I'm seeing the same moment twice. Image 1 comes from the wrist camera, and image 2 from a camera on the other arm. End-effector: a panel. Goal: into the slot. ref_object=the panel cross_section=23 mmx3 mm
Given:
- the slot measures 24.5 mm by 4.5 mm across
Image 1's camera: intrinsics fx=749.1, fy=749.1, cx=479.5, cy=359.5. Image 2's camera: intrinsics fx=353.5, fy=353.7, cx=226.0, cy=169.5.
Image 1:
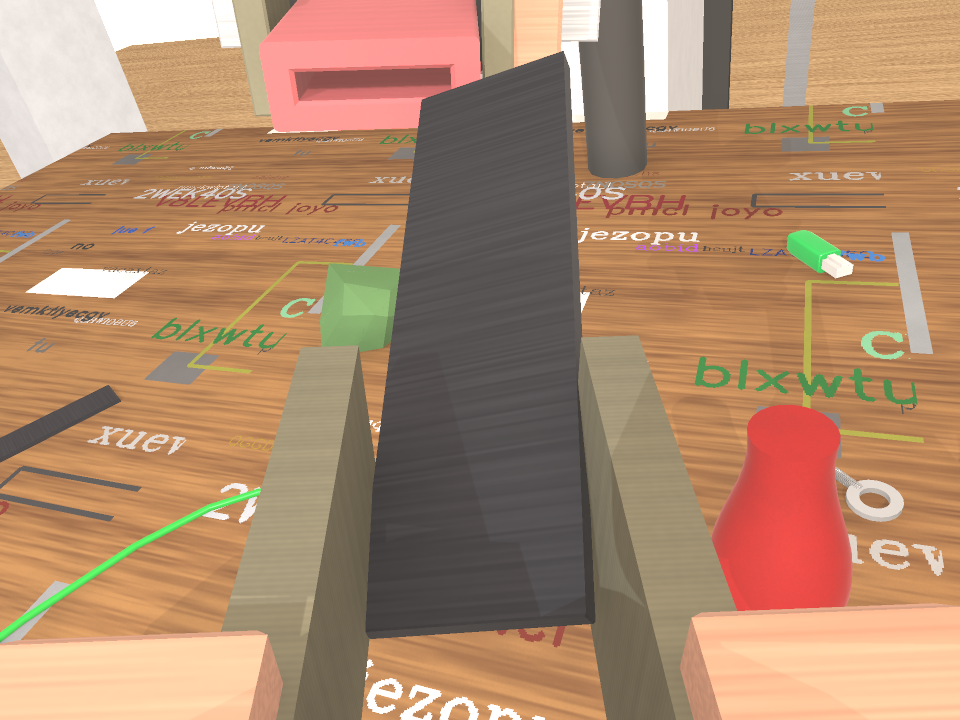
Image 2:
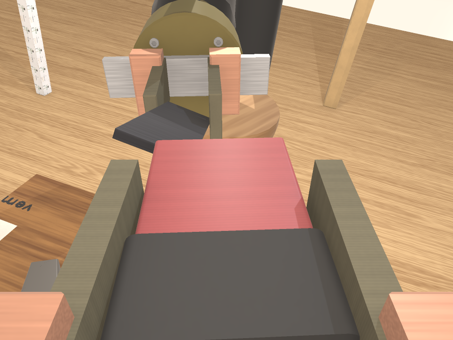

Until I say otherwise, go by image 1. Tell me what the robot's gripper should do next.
Swing the panel's tail end 20 degrees toward the viewer, pivoting on its leading end. Turn it 22 degrees clockwise, as seen from its tail end. Move the panel 18 mm to the left and 4 mm away from the viewer. Then guide it straight in.
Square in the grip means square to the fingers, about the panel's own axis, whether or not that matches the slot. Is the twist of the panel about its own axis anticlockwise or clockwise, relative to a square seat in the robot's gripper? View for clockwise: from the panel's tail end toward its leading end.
anticlockwise
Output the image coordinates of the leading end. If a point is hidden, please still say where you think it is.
(493, 83)
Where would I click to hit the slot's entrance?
(373, 85)
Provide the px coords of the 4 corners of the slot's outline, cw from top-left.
(293, 73), (450, 68), (451, 97), (298, 102)
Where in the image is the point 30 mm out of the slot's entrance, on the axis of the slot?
(351, 156)
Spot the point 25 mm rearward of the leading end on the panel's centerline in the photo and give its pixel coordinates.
(488, 200)
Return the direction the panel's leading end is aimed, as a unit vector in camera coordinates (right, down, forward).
[0.04, -0.83, 0.55]
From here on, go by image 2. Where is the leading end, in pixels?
(152, 148)
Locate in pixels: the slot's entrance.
(220, 160)
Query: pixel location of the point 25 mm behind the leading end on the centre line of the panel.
(168, 132)
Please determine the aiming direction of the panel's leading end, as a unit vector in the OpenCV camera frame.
[-0.03, 0.28, -0.96]
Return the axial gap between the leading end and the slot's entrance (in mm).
5 mm
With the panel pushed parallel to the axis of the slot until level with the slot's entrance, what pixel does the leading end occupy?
(150, 158)
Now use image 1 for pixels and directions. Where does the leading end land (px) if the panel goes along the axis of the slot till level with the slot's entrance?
(492, 73)
